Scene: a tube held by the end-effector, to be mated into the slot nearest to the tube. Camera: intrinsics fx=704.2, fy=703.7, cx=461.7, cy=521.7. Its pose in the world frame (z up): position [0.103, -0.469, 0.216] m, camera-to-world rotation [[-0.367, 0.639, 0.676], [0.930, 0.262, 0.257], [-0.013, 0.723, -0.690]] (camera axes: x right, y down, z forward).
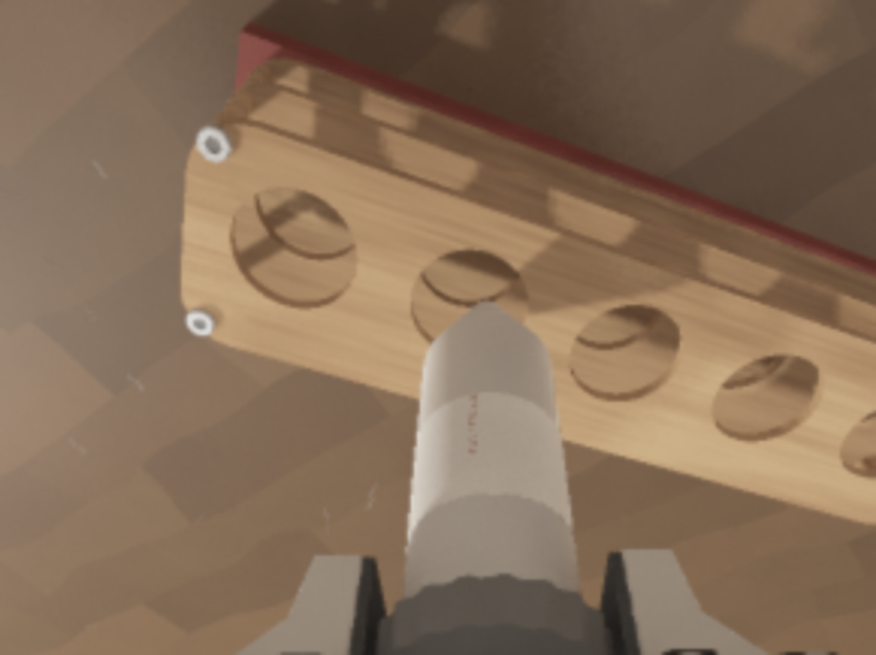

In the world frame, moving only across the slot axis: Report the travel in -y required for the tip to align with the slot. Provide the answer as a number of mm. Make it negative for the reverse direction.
4.3
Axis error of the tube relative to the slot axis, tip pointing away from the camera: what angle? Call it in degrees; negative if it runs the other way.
0
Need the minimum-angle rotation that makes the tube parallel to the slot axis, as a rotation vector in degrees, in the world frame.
[0, 0, 0]
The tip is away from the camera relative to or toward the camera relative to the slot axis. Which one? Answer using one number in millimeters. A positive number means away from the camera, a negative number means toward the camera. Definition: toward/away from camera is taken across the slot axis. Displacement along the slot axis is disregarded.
1.3
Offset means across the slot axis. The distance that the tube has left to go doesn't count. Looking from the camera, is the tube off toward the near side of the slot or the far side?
Far side
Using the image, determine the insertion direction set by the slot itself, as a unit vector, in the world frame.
[0.00, 0.00, -1.00]
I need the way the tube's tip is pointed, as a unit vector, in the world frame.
[0.00, 0.00, -1.00]
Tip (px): x=486, y=314
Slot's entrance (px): x=469, y=306
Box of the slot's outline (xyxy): [410, 249, 528, 357]
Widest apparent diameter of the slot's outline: 118 px
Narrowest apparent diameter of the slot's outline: 108 px
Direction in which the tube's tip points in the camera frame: [0.01, -0.72, 0.69]
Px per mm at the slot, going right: 4.1
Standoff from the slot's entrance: 1.2 mm
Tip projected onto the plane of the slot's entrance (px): x=486, y=311
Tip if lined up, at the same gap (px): x=469, y=309
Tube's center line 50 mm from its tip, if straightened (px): x=488, y=448
